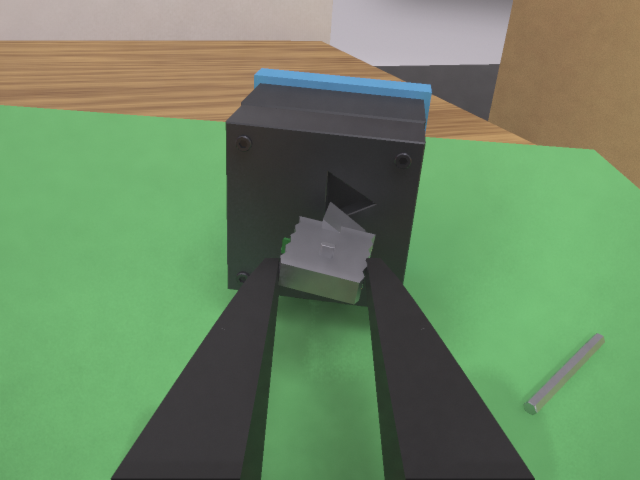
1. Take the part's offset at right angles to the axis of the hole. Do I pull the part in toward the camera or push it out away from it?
Pull it in toward the camera, 6 mm.
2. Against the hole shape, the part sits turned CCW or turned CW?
CW
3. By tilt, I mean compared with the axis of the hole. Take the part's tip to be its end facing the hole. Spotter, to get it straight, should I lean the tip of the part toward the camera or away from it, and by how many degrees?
Away from the camera, 7°
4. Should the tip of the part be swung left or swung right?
It should be swung left.
